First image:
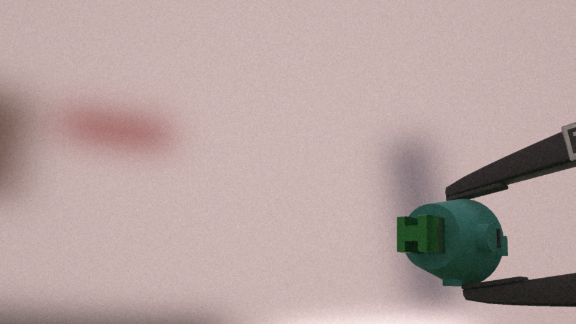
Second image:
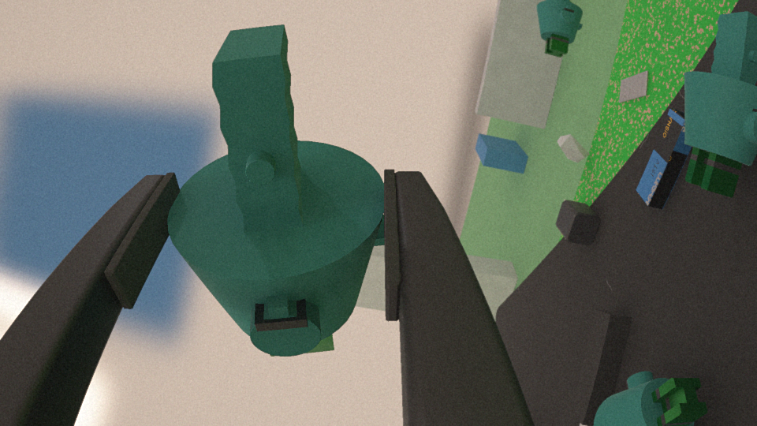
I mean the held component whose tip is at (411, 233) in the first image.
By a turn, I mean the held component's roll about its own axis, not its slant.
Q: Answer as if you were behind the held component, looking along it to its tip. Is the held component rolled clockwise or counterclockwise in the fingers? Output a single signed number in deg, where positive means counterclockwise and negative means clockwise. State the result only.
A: 9

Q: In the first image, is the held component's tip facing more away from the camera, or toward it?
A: toward
